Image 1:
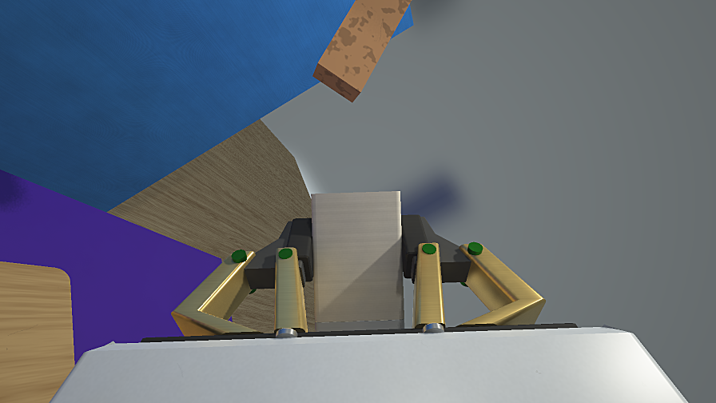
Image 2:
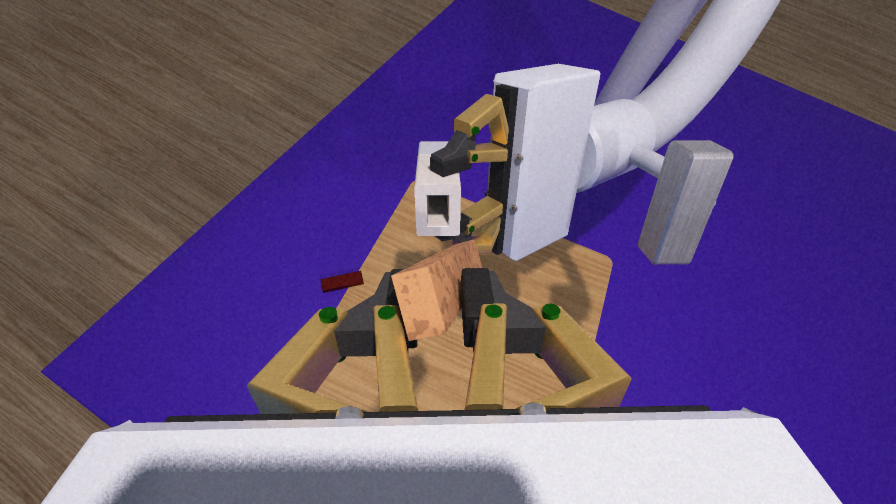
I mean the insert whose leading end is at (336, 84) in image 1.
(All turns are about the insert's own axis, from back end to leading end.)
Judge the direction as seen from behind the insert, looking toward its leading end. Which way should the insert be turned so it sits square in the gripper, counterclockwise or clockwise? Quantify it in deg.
clockwise, 14 degrees
